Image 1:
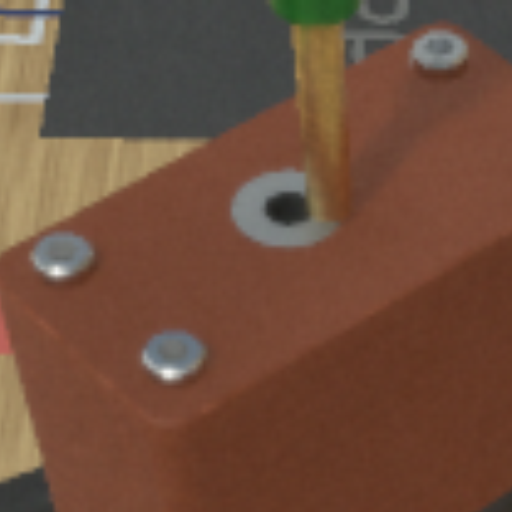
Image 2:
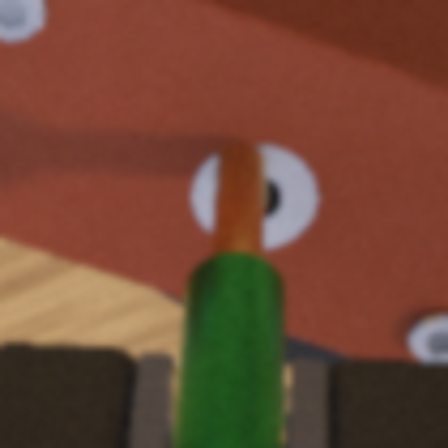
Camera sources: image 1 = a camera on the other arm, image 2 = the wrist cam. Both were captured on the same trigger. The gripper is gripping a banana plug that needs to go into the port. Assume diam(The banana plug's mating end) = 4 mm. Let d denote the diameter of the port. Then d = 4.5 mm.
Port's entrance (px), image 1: (288,208)
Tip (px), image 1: (330,213)
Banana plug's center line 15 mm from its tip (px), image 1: (318,37)
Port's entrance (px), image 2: (254,197)
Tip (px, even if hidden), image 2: (241,160)
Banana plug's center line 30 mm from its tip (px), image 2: (230,397)
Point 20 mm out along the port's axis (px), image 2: (249,348)
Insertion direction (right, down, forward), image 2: [0.07, -0.63, 0.77]
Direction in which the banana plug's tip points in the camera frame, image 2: [0.07, -0.63, 0.77]
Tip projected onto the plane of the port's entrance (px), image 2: (241,159)
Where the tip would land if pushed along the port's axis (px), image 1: (330,214)

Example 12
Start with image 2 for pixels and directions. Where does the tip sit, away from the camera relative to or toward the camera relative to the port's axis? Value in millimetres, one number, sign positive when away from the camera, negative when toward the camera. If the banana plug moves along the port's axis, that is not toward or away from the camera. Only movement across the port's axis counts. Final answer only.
-3.6

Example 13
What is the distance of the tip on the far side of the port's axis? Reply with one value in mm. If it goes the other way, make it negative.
-3.6
